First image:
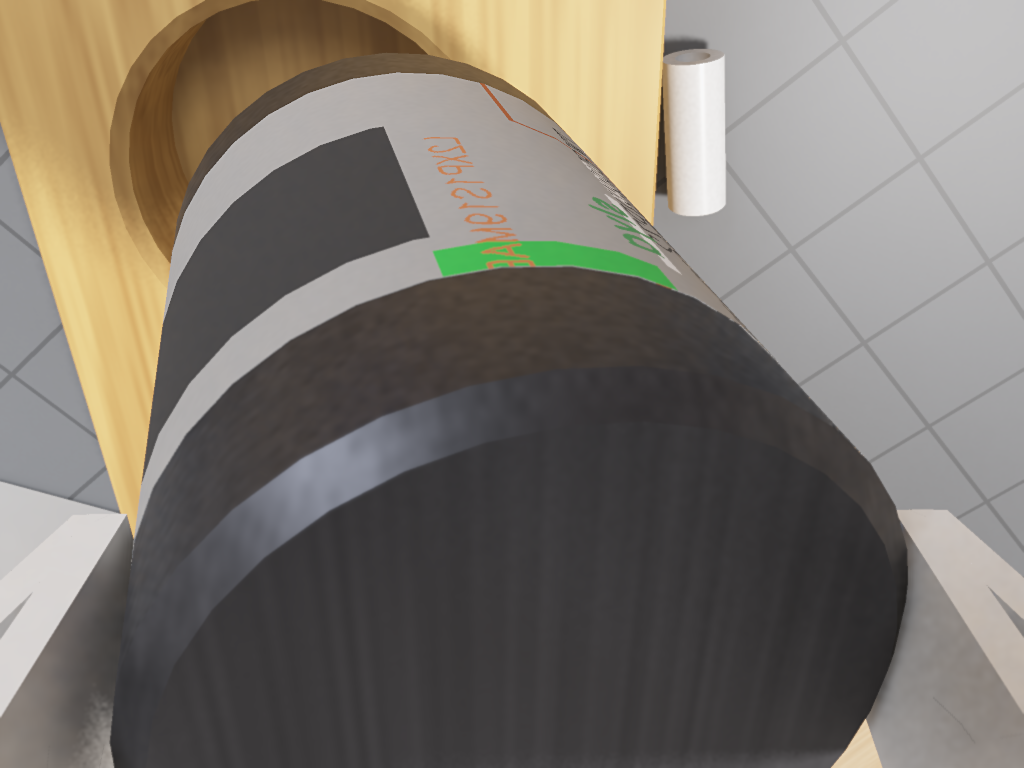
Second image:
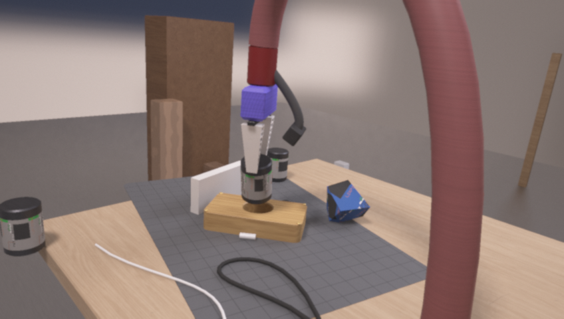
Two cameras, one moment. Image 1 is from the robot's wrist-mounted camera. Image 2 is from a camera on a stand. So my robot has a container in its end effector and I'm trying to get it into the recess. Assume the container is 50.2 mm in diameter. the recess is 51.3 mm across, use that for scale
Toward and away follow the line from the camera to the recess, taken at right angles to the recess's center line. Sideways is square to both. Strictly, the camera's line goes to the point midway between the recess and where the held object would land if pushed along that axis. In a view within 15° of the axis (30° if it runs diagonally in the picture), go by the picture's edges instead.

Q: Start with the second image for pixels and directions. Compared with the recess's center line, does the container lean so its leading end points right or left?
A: right
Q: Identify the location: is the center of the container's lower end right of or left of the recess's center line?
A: left
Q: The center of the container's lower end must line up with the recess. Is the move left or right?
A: right
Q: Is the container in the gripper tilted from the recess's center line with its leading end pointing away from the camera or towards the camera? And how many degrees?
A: away, 13.0°
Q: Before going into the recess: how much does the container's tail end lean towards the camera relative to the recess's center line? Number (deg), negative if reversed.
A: 13.0
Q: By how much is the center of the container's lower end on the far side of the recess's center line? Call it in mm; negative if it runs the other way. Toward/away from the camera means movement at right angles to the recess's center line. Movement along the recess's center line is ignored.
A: -15
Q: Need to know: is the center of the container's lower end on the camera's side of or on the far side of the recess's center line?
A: camera's side
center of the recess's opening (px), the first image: [308, 191]
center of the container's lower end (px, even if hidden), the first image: [396, 264]
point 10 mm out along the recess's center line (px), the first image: [295, 218]
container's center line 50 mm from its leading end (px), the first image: [485, 538]
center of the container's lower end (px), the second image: [256, 196]
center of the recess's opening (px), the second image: [257, 206]
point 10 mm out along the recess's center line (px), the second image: [258, 201]
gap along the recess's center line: 25 mm
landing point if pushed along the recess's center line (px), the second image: [255, 210]
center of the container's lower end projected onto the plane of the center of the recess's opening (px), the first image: [413, 189]
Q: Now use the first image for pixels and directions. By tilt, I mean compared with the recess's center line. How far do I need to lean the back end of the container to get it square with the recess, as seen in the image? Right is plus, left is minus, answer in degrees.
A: -12.5°
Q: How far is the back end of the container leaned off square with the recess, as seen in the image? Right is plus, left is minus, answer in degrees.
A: 12.5°
